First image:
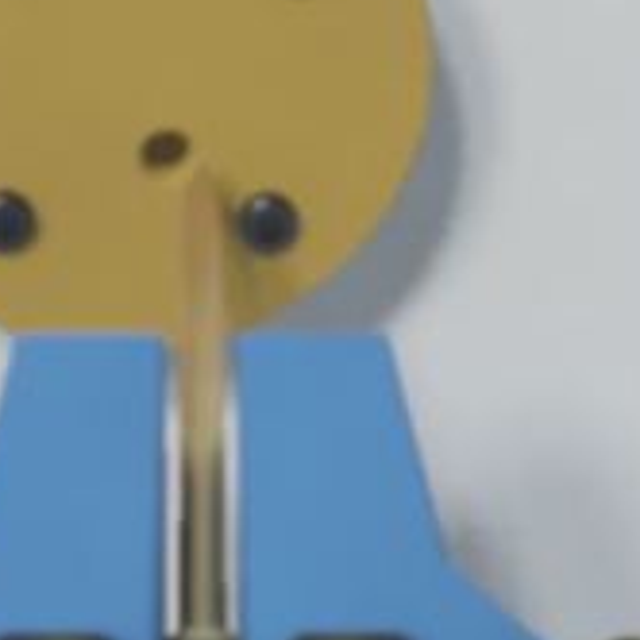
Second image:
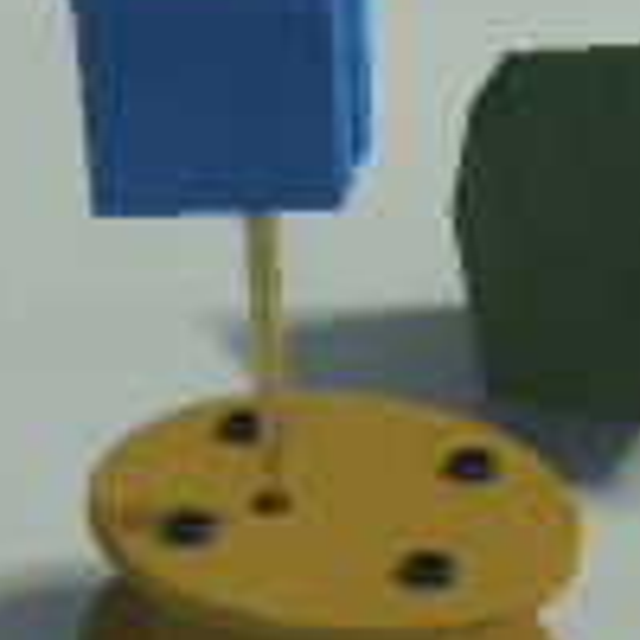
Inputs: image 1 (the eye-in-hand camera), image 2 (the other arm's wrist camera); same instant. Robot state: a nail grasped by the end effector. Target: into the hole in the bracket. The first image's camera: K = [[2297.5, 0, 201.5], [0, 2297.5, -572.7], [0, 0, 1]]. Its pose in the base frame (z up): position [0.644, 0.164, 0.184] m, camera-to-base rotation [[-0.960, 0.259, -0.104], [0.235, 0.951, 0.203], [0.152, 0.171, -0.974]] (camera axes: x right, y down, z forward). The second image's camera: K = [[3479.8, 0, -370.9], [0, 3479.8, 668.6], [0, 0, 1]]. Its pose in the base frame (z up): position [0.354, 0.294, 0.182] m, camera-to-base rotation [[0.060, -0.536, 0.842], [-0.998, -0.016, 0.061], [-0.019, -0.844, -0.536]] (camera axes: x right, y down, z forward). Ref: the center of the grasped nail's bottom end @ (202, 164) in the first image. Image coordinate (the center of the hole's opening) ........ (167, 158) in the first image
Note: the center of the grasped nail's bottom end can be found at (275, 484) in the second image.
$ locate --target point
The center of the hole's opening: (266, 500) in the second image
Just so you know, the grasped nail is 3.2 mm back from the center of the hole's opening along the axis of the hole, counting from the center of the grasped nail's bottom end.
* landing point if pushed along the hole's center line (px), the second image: (272, 513)
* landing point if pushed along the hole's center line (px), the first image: (195, 145)
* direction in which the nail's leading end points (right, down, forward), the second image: [0.12, 0.92, 0.36]
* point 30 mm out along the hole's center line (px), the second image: (292, 210)
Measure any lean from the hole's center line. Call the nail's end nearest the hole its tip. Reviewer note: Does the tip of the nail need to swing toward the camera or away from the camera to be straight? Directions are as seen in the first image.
The tip needs to swing 6° away from the camera.
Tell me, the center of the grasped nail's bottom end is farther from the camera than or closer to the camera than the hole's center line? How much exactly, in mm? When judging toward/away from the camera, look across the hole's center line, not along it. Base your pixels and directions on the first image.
0 mm
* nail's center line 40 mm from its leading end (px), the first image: (202, 576)
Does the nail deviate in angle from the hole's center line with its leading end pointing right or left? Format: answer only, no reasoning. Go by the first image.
right
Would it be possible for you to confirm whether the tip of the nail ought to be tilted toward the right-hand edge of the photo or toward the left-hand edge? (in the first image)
It ought to be tilted toward the left-hand edge.
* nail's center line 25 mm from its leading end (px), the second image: (261, 224)
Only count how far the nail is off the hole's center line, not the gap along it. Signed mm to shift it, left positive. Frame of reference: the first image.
2 mm
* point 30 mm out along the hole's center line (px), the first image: (230, 377)
